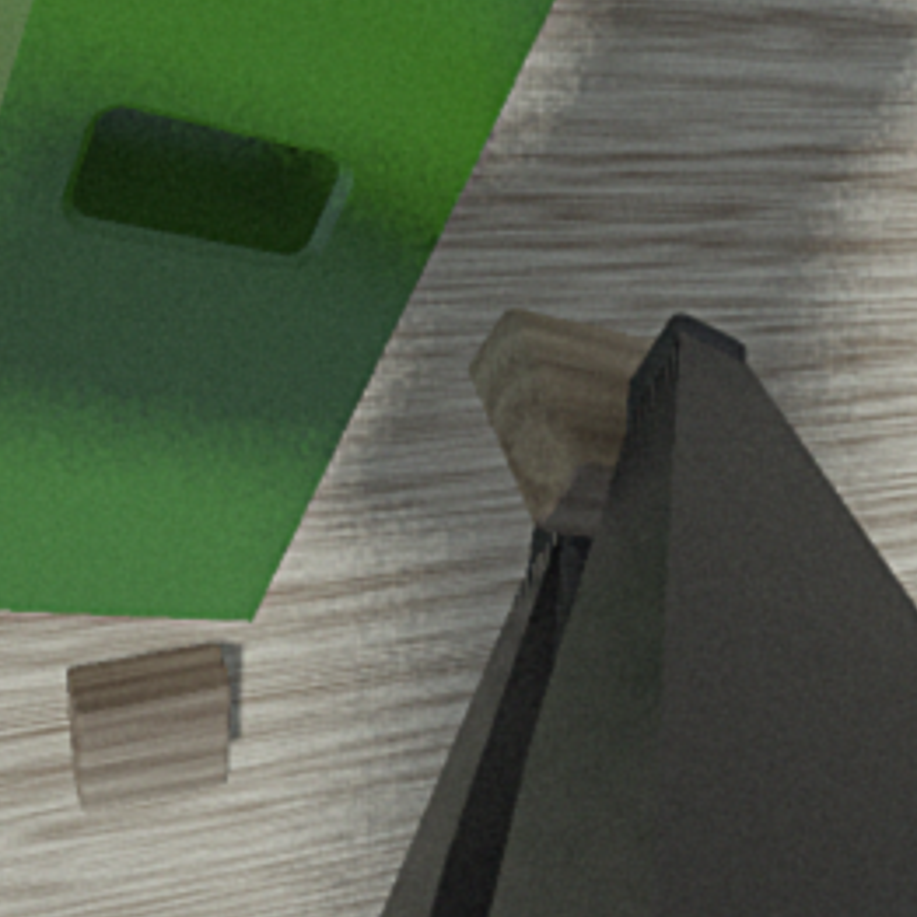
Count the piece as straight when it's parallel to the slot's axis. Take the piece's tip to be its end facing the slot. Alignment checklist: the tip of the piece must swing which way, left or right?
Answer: left
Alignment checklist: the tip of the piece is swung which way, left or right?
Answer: right
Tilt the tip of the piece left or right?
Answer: Left
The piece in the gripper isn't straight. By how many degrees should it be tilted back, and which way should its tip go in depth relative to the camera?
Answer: 3°, tip away from the camera
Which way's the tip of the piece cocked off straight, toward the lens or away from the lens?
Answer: Toward
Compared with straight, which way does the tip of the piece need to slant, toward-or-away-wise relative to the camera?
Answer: Away from the camera
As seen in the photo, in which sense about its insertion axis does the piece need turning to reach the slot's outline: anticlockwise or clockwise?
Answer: anticlockwise
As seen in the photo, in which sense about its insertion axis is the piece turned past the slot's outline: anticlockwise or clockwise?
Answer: clockwise
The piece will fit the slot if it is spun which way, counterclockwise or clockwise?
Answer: counterclockwise
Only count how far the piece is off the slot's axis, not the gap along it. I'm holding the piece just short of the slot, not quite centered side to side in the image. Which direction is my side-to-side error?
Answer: Rightward.
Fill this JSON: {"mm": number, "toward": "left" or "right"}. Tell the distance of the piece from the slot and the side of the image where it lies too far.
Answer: {"mm": 22.9, "toward": "right"}
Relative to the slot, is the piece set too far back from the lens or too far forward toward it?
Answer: Too far back from the lens, 28.6 mm.
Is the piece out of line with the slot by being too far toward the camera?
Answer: No
